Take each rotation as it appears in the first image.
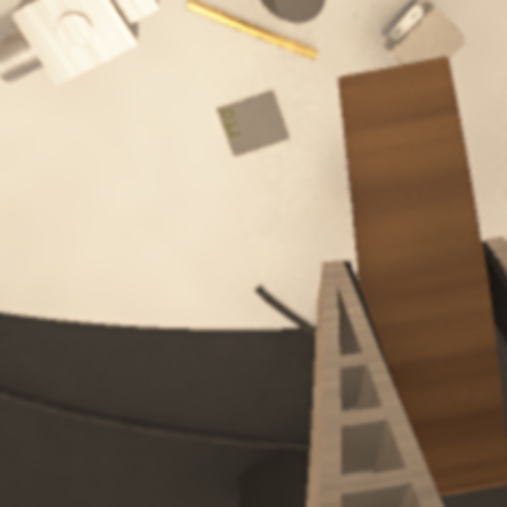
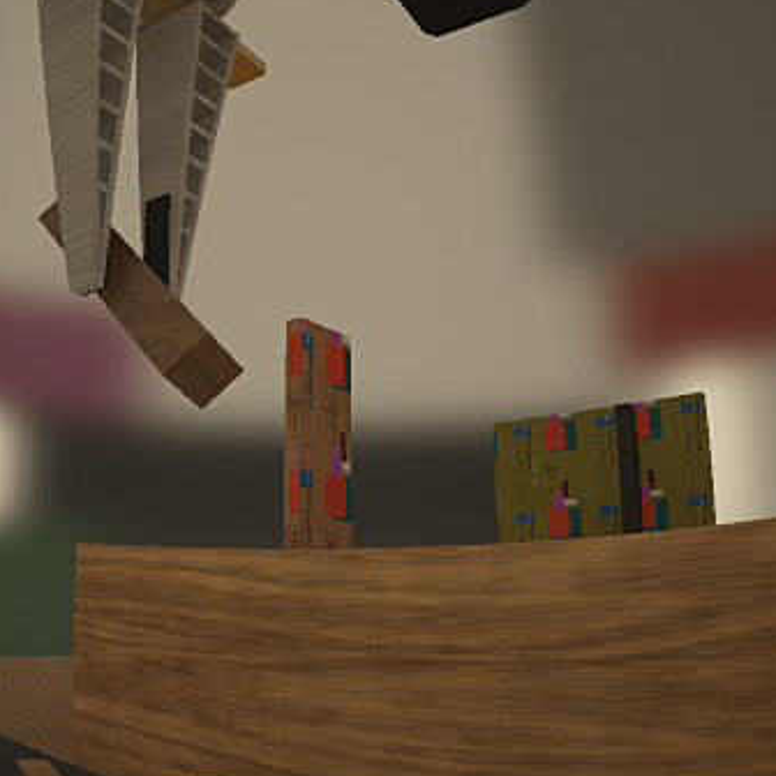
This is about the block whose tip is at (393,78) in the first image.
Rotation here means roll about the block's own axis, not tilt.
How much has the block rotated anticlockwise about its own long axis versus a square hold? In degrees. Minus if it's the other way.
17
